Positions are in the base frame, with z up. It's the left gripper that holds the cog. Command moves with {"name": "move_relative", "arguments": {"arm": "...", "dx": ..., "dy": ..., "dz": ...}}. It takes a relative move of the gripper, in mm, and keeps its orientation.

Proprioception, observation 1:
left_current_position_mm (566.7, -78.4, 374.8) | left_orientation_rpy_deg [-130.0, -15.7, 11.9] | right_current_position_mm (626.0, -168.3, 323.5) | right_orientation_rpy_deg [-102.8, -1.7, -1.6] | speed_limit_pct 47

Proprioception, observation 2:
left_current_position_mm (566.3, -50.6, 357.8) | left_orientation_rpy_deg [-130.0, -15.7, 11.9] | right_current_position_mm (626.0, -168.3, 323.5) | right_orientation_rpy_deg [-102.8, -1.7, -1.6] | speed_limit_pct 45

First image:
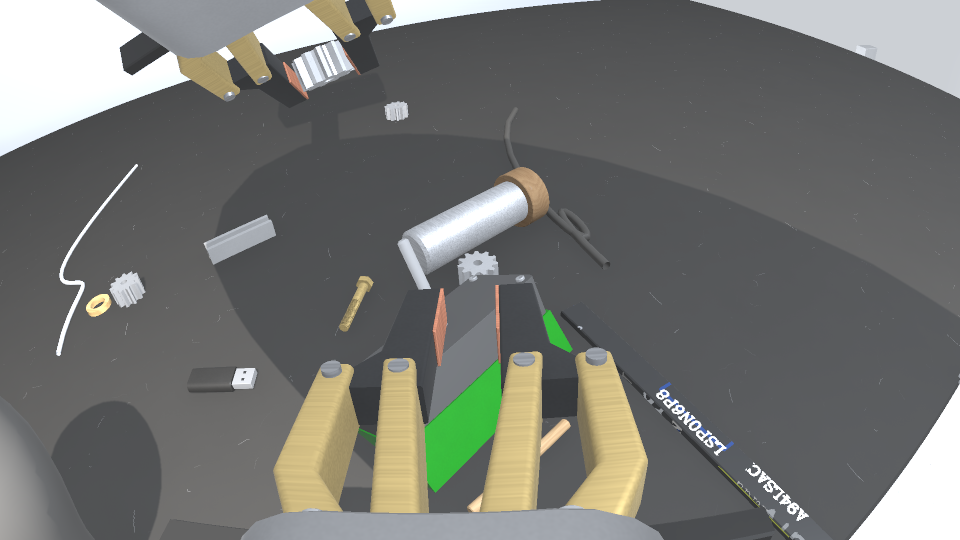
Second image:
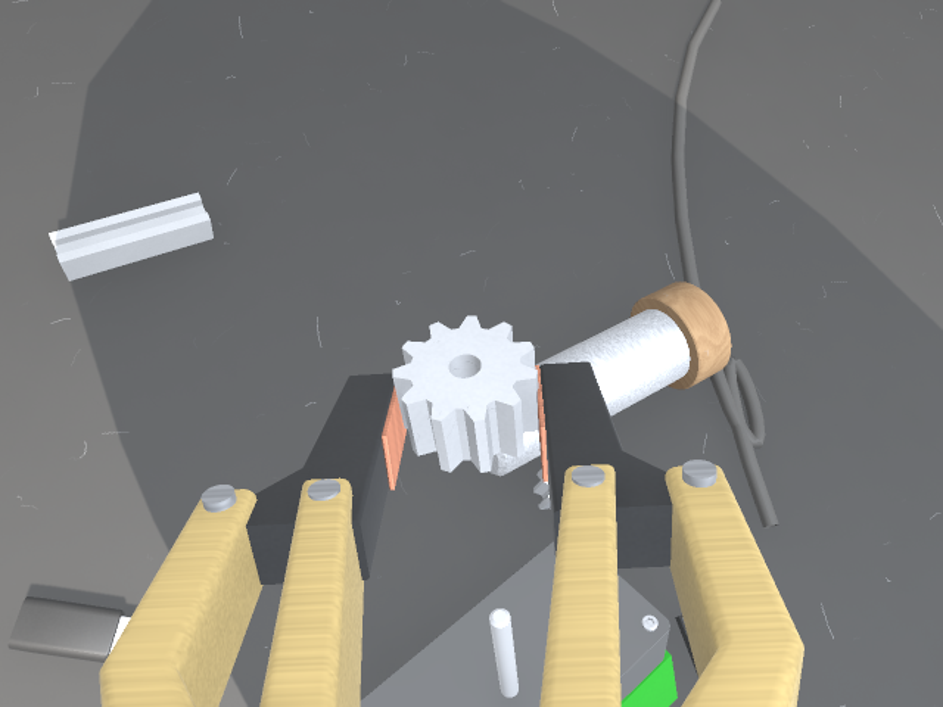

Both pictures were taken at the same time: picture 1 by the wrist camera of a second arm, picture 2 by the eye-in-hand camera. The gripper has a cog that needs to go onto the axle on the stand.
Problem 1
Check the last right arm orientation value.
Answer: [-102.8, -1.7, -1.6]
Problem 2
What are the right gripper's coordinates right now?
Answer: (626.0, -168.3, 323.5)
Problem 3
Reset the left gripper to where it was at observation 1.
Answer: {"name": "move_relative", "arguments": {"arm": "left", "dx": 0.4, "dy": -27.8, "dz": 17.0}}
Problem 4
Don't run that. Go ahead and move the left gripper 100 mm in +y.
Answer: {"name": "move_relative", "arguments": {"arm": "left", "dx": 0.0, "dy": 100.0, "dz": 0.0}}
